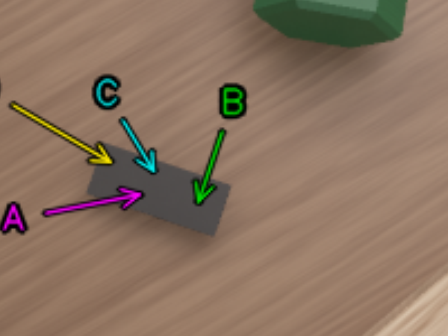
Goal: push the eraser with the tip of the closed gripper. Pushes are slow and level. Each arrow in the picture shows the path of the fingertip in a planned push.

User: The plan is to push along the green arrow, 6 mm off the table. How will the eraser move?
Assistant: It slides, and turns clockwise by about 25° (seen from above).
